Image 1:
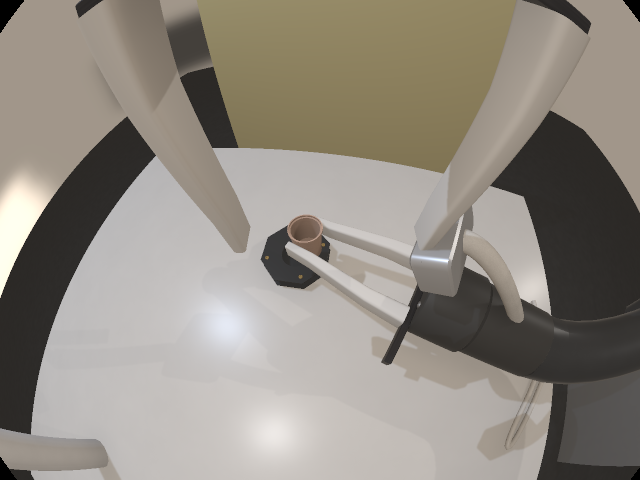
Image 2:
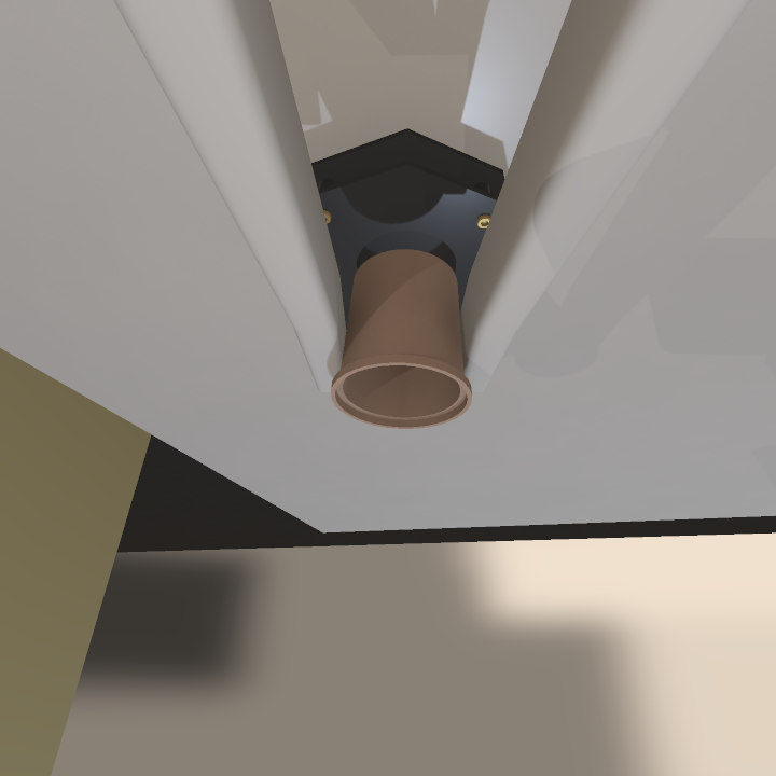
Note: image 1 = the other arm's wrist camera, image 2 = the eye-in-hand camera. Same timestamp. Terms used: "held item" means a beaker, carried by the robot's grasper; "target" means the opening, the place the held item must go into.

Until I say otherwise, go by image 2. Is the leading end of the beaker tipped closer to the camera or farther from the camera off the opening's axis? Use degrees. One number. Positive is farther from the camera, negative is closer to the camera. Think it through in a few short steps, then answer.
Leading end at (405, 287)
30 mm back along its center line: (401, 387)
If it were straight, that would be at (404, 388)
The difference has a component of 0.1 px closer to the camera
At about 2.11 px/mm, that's 0.1 / 2.11 = 0.0 mm
Its rear end leans asin(0.0 / 30) = 0° that way
Final answer: 0
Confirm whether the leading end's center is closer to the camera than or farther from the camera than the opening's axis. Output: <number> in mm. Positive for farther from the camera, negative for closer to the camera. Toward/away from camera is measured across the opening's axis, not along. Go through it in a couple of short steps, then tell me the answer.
Image 2: leading end at (405, 287), opening at (406, 269)
Image 1: leading end at (308, 248), opening at (295, 253)
Let g be the gap along the axis, d the offset away from image 2's camera, and s the offset to the right in image 2
s ≈ -0.2 mm
In image 2 it looks 4.6 mm out along the axis: 0.73 g + 0.68 d = 4.6
In image 1 it looks 13.2 mm across the axis (right is positive): -0.7 d - 0.71 s = 13.2
Solving: g = 23.7 mm, d = -18.7 mm
Final answer: -18.7
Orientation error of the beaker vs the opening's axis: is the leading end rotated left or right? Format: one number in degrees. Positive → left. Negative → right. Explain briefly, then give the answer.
Leading end at (405, 287)
30 mm back along its center line: (401, 387)
If it were straight, that would be at (404, 388)
The difference has a component of 3.7 px left
At about 4.37 px/mm, that's 3.7 / 4.37 = 0.8 mm
Its rear end leans asin(0.8 / 30) = 2° that way, so its leading end points right
Final answer: -2
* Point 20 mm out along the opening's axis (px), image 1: (293, 243)
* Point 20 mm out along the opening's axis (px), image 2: (405, 319)
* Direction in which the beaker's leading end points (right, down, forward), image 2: [0.05, -0.86, 0.50]
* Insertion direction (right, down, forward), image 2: [0.03, -0.86, 0.51]
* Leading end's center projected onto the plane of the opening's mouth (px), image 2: (405, 223)
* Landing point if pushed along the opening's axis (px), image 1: (310, 260)
